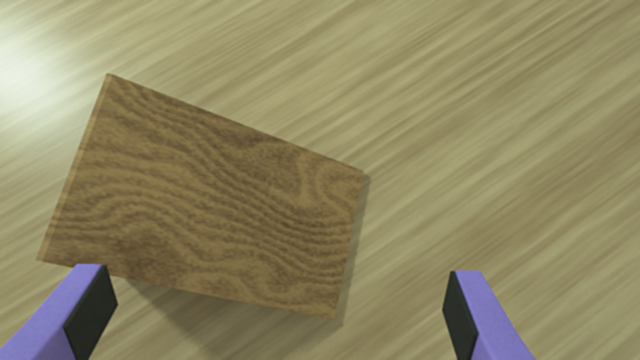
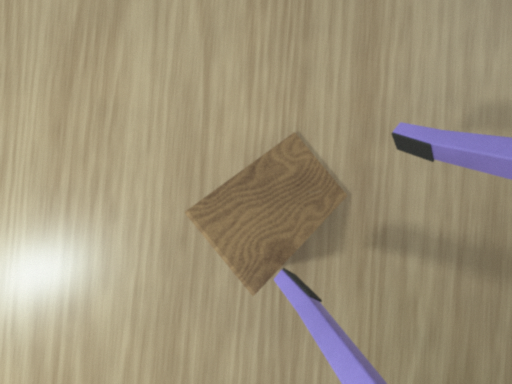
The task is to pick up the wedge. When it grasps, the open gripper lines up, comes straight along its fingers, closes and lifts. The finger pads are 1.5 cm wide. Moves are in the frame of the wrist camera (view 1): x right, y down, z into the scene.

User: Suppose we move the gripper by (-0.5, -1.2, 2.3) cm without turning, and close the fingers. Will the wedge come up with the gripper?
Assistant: No.

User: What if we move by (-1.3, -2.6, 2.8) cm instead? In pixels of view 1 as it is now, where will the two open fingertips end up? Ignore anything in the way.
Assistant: (113, 185) and (382, 190)

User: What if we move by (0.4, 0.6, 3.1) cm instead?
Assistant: (168, 280) and (431, 285)
